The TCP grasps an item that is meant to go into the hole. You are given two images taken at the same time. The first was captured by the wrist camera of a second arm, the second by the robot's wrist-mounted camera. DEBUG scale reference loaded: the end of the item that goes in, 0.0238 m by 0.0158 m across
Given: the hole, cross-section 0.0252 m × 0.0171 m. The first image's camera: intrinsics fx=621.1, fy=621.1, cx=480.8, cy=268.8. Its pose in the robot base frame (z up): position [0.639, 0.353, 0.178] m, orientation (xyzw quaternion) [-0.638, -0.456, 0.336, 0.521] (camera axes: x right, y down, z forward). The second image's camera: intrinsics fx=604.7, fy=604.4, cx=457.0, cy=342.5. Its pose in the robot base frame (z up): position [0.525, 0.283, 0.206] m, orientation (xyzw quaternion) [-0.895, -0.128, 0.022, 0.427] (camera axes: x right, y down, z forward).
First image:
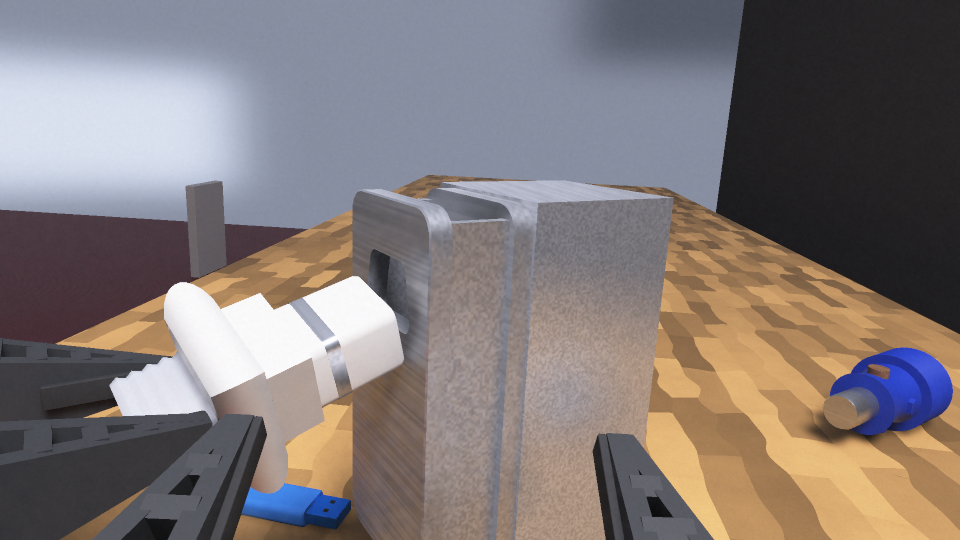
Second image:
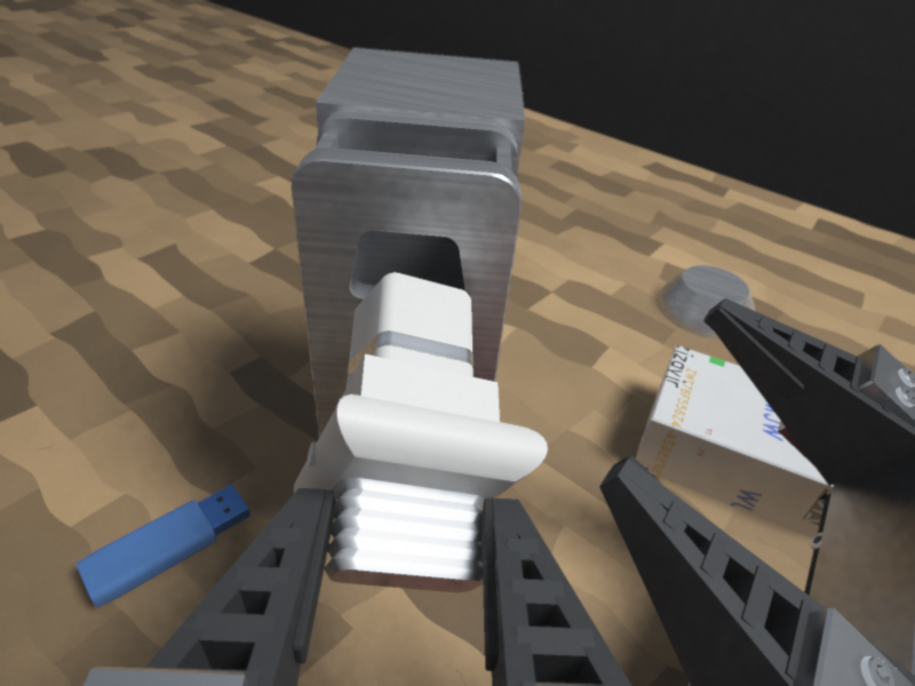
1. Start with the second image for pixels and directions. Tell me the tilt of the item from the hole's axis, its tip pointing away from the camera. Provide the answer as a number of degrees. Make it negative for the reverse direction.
-16
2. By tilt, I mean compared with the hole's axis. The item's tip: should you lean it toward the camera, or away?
away
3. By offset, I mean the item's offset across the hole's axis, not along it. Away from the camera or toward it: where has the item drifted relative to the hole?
Away from it
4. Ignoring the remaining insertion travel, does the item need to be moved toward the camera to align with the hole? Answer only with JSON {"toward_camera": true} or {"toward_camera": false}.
{"toward_camera": true}
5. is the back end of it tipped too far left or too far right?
right
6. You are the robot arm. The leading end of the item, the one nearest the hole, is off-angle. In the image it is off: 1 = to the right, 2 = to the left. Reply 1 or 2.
2
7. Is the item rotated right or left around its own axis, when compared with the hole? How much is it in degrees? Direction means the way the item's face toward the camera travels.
19° right
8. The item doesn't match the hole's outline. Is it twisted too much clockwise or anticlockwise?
clockwise
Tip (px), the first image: (377, 315)
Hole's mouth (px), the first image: (386, 288)
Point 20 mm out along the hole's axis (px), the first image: (306, 297)
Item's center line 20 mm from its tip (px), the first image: (301, 352)
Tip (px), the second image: (418, 302)
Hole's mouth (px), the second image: (408, 269)
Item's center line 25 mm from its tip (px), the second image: (414, 407)
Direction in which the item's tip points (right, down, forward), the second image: [-0.01, -0.83, 0.56]
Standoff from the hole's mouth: 3.6 mm
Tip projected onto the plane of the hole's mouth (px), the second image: (419, 293)
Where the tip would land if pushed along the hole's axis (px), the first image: (390, 313)
